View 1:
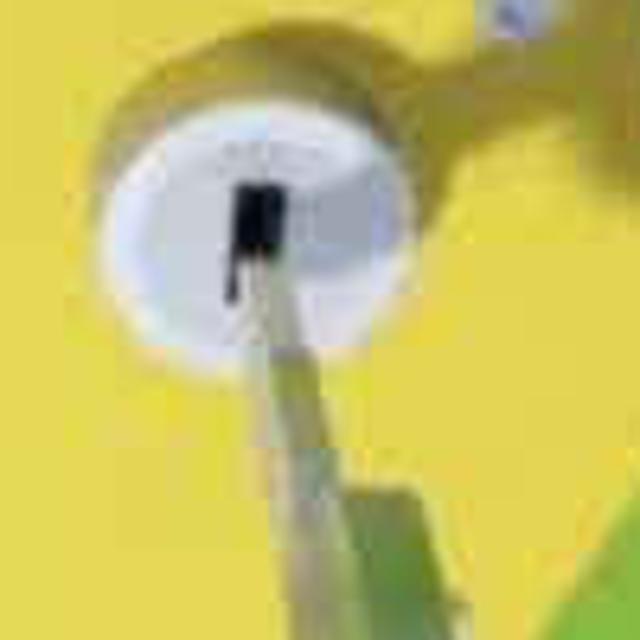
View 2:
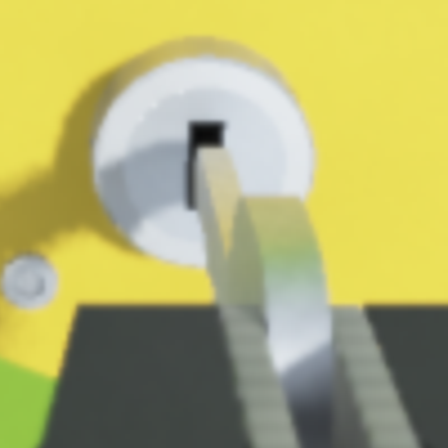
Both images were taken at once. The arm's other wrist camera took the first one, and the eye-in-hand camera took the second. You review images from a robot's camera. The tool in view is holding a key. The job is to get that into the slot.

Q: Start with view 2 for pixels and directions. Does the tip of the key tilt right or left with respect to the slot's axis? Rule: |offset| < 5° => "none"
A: none
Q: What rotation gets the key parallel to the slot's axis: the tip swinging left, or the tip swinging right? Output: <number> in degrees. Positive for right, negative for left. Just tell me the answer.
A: 0
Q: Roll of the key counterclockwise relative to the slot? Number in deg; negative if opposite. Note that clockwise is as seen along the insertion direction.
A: 0
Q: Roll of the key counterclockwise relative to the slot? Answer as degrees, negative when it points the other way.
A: 0
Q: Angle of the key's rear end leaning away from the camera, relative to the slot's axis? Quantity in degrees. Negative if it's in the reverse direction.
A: 0
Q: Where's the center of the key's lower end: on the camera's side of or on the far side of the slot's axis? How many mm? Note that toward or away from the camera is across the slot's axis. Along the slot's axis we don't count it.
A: 0.0 mm
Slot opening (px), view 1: (256, 244)
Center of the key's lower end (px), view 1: (261, 275)
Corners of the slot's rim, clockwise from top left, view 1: (234, 181), (289, 183), (277, 306), (223, 304)
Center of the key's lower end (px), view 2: (209, 178)
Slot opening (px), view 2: (205, 165)
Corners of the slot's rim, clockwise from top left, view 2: (188, 119), (225, 120), (222, 211), (185, 210)
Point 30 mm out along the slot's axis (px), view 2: (242, 304)
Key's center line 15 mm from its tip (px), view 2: (226, 244)
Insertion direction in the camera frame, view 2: [0.00, -0.42, 0.91]
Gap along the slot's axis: 3.4 mm
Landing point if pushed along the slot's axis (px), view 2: (205, 165)
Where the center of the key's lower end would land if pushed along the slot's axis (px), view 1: (255, 245)
